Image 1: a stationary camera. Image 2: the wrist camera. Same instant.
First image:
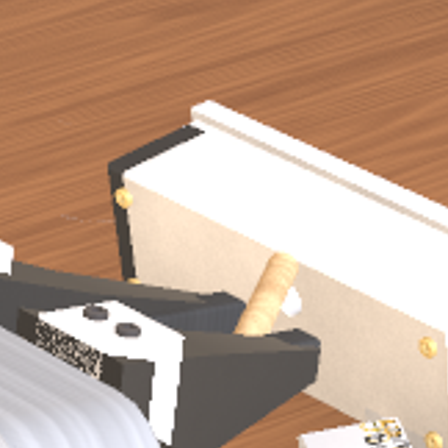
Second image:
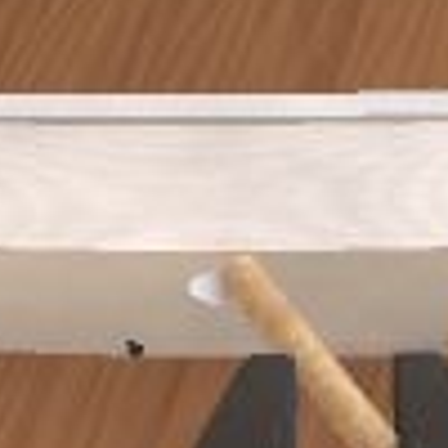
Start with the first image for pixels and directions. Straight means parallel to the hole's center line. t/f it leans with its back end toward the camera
true
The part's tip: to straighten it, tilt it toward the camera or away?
Toward, by 27°.
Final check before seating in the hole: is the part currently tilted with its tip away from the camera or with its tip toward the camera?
It is tilted with its tip 27° away from the camera.
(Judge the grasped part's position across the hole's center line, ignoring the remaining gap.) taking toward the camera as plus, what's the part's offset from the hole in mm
+10.4 mm
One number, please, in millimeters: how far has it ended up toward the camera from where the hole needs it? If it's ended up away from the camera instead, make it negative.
+10.4 mm
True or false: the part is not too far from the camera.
True
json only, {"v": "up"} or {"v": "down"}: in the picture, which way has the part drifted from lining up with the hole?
{"v": "up"}
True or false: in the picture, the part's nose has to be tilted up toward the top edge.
False
